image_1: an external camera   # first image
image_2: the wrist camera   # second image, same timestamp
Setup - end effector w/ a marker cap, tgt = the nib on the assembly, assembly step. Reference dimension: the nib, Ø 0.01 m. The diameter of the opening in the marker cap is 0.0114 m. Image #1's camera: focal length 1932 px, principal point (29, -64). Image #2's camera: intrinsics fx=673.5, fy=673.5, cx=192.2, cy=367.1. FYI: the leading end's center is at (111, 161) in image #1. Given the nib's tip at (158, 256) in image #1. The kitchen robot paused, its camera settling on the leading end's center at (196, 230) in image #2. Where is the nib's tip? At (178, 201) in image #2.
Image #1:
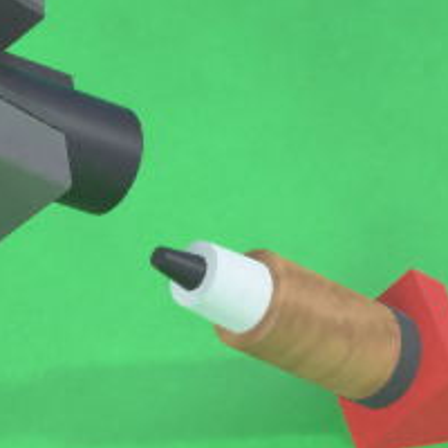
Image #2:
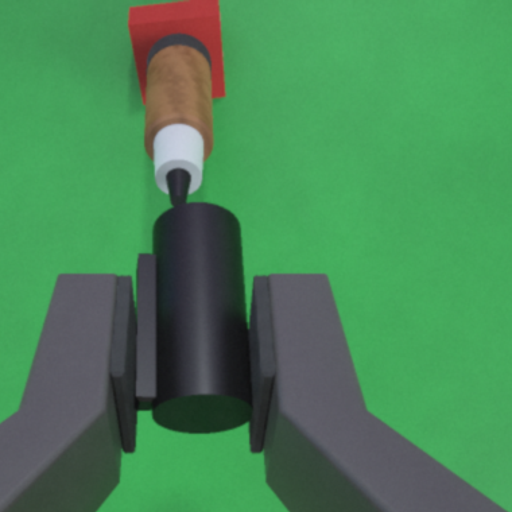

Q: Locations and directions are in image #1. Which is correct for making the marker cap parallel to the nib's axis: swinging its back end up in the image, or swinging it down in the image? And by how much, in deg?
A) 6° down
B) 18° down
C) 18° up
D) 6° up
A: D
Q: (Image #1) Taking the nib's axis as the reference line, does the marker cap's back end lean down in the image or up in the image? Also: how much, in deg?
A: Down, 6°
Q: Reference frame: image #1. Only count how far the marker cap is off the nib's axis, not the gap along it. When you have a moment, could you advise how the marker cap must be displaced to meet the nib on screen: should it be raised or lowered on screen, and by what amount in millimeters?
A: Lowered, 8.3 mm
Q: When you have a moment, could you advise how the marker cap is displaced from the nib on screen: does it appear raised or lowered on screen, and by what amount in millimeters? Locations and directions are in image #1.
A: Raised, 8.3 mm
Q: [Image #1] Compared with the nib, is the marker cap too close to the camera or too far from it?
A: Too close
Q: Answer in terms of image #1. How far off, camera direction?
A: 11.1 mm too close to the camera.
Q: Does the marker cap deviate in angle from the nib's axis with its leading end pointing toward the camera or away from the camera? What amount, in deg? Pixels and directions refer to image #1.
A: Toward, 4°
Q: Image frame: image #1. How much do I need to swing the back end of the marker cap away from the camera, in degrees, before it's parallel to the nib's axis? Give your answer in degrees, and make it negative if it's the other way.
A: -4
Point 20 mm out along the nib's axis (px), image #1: (42, 204)
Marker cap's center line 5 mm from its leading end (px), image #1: (77, 150)
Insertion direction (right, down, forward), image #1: [0.76, 0.41, 0.50]
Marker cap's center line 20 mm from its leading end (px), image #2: (200, 344)
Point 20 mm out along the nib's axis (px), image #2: (178, 283)
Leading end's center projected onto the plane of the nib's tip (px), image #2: (195, 141)
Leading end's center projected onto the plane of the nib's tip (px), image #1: (233, 220)
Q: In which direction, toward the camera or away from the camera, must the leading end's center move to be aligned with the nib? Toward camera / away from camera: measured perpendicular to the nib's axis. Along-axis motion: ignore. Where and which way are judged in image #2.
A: Away
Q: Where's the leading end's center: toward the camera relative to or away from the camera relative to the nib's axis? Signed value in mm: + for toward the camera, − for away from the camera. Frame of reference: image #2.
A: 13.5
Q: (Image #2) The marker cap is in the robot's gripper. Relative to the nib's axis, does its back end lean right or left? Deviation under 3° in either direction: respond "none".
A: none
